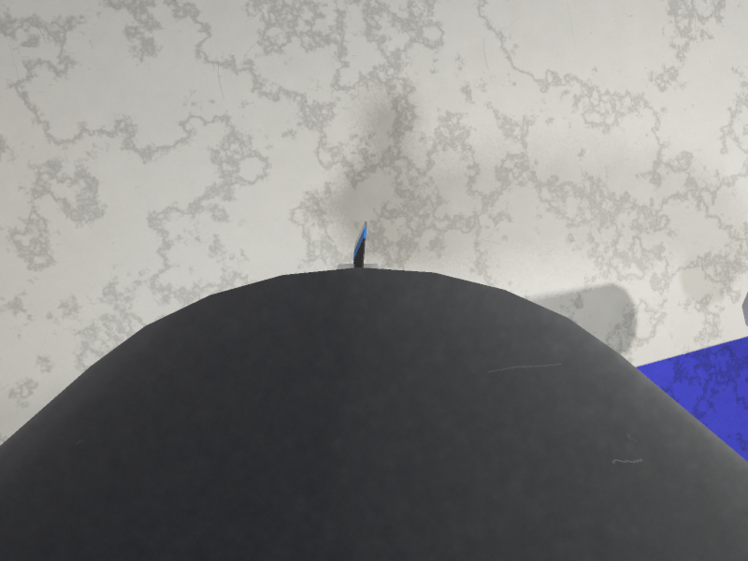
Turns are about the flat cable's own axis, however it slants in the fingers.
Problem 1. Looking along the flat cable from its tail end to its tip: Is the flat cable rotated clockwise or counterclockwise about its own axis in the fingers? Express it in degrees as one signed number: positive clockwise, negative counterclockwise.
19
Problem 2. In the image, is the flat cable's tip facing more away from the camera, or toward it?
Away
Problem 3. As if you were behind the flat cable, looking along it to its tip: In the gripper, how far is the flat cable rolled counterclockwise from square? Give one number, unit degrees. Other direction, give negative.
-19
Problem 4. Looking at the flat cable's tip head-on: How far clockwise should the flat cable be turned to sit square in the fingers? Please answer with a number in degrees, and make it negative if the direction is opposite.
19
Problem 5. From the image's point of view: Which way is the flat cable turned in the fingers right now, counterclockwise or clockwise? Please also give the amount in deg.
Clockwise, 19 degrees
